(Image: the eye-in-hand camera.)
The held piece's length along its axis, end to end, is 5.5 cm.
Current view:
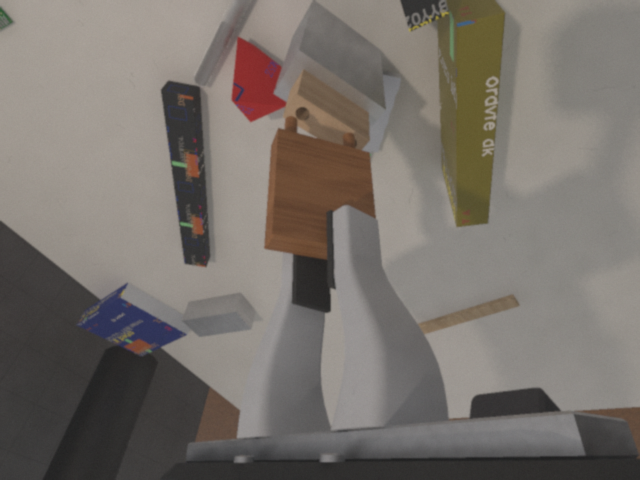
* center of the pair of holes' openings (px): (326, 129)
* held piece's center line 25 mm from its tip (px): (321, 178)
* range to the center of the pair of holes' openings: 17.2 cm
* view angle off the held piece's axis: 45°
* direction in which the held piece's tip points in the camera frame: [-0.01, -0.87, 0.49]
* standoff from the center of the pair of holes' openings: 10 mm
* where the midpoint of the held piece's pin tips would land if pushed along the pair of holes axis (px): (322, 115)
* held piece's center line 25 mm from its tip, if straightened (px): (315, 165)
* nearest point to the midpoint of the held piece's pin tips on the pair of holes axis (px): (325, 142)
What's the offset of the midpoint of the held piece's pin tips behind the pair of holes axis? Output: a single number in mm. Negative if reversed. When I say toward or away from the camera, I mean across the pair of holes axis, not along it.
-6
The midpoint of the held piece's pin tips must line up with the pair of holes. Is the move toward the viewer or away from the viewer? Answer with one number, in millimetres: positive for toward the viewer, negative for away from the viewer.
-6
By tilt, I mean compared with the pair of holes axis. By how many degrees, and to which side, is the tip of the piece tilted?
6° to the left
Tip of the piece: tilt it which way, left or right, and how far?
6° to the right
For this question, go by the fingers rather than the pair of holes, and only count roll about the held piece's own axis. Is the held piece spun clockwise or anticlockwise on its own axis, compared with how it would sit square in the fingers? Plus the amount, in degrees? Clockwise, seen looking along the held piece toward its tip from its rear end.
19° anticlockwise
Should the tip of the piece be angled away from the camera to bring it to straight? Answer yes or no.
yes
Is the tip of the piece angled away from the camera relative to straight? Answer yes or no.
no
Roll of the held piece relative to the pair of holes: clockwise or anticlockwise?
anticlockwise
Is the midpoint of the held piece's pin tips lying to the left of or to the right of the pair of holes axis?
left
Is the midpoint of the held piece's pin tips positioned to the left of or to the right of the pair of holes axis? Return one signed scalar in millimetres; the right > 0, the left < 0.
-3
